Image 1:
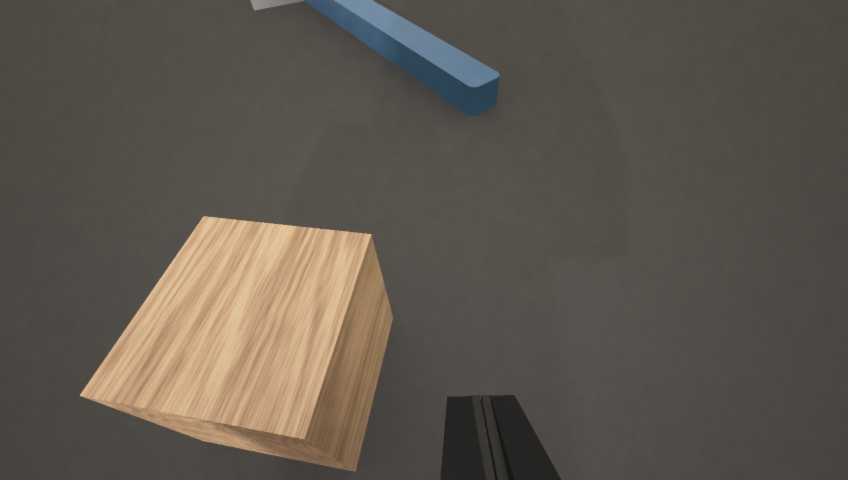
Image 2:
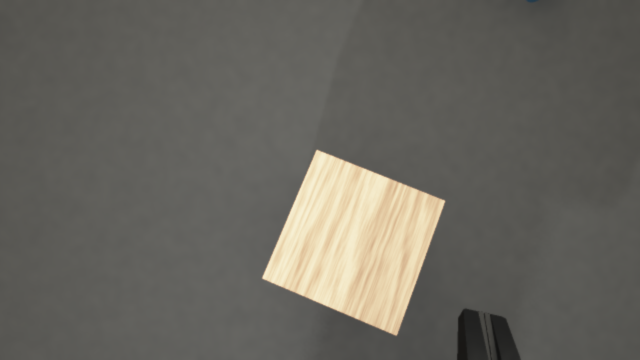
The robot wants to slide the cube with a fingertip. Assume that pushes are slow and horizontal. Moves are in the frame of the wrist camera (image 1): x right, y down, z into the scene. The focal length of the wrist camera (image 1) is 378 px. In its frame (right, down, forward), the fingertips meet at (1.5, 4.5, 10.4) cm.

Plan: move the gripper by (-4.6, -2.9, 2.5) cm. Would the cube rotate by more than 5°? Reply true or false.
true

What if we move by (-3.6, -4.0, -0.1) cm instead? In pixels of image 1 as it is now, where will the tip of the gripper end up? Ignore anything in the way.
(350, 258)

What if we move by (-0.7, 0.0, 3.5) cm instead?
(445, 362)

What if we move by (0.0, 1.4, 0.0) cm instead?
(480, 454)

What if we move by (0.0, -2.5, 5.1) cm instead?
(461, 289)
